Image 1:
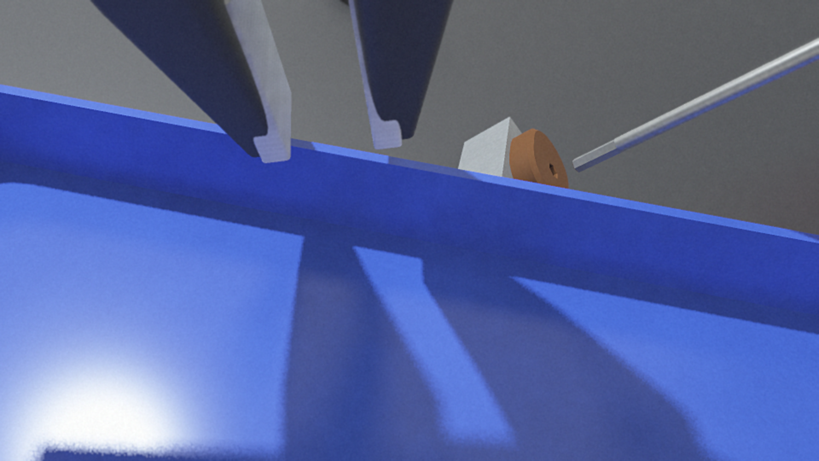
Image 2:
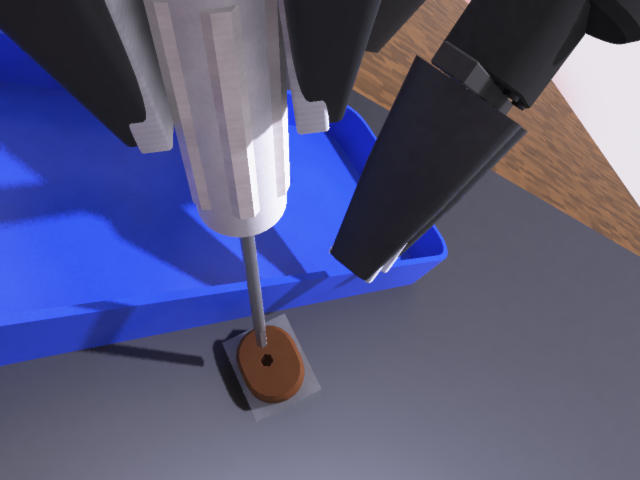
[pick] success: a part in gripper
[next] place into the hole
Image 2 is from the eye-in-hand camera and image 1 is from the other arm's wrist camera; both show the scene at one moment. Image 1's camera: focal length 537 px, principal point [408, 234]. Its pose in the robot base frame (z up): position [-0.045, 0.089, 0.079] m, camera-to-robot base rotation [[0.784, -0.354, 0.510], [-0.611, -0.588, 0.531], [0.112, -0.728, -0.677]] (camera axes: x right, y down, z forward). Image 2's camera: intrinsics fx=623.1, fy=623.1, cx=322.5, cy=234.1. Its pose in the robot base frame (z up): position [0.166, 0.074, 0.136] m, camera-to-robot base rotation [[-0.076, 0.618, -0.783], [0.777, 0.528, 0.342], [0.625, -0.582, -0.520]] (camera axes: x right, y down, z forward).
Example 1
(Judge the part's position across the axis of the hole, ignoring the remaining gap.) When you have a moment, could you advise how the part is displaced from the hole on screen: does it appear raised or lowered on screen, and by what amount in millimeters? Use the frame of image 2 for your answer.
Raised, 3.5 mm

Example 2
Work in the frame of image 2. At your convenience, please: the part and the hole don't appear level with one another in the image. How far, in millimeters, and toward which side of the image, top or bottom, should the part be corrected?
Toward the bottom, 3.5 mm

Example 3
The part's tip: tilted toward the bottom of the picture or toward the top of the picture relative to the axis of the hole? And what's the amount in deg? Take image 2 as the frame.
10° down

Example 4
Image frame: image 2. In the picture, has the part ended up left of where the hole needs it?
Yes

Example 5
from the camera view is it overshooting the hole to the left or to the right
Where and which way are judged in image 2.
to the left

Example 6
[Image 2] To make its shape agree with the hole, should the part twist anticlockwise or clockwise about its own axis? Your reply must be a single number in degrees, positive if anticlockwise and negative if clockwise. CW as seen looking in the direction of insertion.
20

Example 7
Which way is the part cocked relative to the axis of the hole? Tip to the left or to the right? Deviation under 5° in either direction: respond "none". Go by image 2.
none

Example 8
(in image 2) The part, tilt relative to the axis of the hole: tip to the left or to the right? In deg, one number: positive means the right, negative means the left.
-1
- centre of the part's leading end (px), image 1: [575, 166]
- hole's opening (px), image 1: [553, 170]
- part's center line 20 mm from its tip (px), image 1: [666, 122]
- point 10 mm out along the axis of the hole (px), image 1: [594, 150]
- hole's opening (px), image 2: [266, 360]
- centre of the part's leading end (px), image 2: [261, 343]
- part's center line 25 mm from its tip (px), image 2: [255, 301]
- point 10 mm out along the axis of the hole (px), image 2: [263, 351]
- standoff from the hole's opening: 5.8 mm
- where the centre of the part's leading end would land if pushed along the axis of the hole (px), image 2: [263, 348]
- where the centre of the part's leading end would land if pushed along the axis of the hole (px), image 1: [551, 177]
